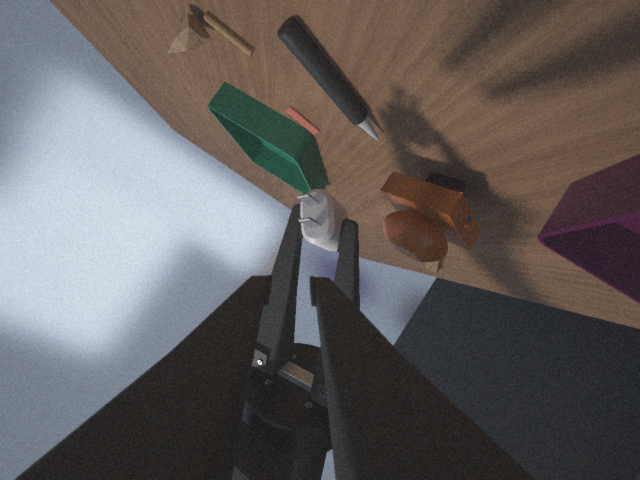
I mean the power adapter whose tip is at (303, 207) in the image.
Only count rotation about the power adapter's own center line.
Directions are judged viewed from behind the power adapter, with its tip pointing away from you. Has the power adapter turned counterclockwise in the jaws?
no
